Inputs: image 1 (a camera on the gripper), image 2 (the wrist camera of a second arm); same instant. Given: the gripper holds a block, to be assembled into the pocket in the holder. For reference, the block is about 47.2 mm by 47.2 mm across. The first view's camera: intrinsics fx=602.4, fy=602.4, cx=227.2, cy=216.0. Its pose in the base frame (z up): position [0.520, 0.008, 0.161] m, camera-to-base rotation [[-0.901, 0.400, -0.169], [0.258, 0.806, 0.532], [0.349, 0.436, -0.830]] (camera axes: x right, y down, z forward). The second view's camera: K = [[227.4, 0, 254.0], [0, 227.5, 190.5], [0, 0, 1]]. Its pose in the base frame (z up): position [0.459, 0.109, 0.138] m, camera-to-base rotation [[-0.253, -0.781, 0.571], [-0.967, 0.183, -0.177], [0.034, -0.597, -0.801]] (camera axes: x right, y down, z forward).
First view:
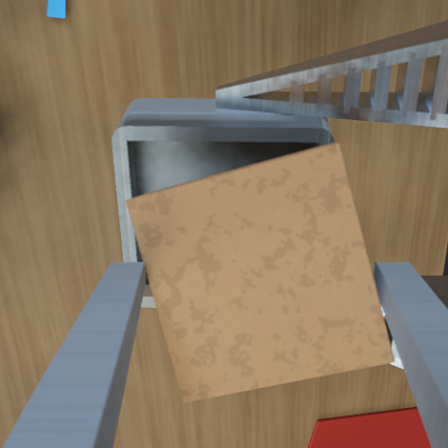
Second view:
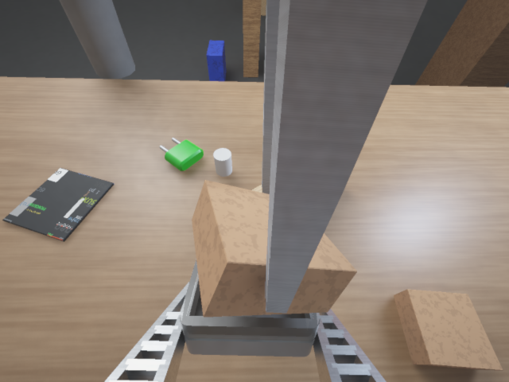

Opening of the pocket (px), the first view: [223, 225]
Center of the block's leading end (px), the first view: [267, 259]
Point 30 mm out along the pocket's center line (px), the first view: [218, 289]
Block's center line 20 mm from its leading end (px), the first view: [258, 278]
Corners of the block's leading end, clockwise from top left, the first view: [152, 191], [338, 141], [386, 330], [203, 367]
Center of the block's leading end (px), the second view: [252, 261]
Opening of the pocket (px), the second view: [251, 268]
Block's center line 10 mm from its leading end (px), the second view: [261, 243]
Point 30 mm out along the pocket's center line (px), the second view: [252, 220]
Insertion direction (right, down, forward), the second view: [-0.03, 0.86, 0.52]
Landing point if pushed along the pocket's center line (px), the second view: [251, 289]
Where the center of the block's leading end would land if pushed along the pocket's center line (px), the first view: [265, 224]
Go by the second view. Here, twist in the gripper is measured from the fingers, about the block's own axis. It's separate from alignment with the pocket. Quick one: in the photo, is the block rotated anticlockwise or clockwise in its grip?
It's rotated anticlockwise in its grip.
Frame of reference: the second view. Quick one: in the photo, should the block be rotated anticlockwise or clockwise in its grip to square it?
It should be rotated clockwise in its grip.
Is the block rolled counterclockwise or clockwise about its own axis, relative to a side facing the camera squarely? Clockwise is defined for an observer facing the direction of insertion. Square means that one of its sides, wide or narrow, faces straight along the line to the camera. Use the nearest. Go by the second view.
Counterclockwise
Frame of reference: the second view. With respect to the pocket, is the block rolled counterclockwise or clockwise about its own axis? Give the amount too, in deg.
Counterclockwise, 17°
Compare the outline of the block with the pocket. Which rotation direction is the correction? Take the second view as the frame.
Clockwise
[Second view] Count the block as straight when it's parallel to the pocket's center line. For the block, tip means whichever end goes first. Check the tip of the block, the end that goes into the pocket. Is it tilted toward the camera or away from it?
Toward the camera
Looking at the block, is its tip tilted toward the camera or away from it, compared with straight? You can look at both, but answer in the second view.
toward
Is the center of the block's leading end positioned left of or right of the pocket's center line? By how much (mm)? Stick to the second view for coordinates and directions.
Right, 0.6 mm
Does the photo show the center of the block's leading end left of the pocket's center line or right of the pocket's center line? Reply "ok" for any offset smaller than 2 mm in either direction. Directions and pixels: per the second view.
ok
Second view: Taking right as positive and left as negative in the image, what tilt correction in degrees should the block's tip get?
20°
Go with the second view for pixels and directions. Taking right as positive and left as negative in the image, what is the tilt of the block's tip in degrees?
-20°
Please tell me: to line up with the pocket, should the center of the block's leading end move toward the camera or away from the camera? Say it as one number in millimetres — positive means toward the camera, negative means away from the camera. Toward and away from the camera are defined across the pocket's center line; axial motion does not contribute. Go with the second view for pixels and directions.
-11.7
